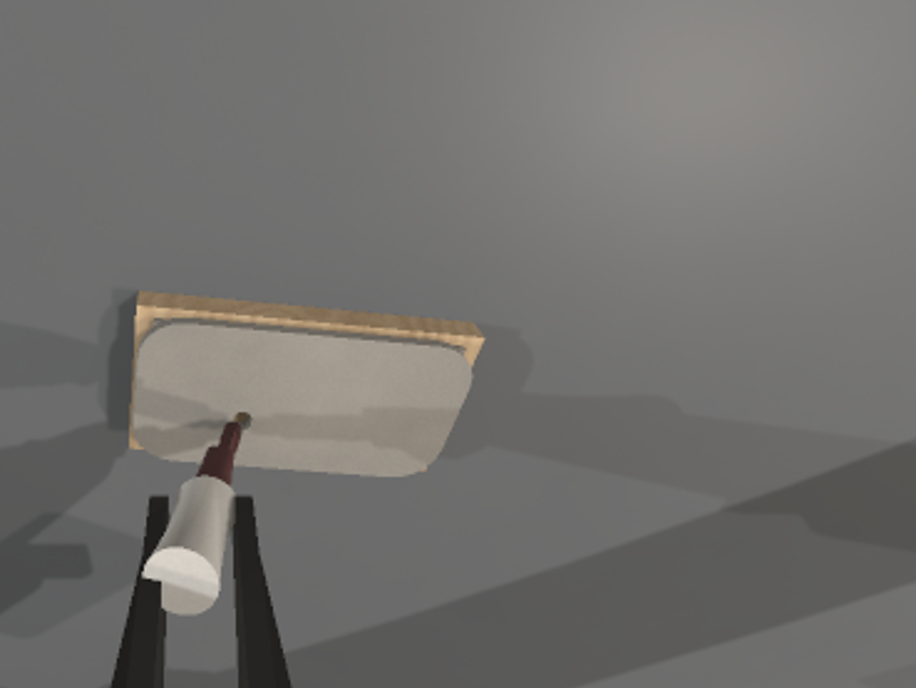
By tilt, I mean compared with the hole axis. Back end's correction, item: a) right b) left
a
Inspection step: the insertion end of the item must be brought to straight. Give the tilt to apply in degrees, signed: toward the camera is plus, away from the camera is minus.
17.6°
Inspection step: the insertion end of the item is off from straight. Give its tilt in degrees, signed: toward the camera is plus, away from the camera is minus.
-17.6°
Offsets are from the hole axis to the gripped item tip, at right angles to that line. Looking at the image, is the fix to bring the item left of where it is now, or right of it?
The fix is to bring it right.
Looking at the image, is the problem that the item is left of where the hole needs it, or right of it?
It's left of it.
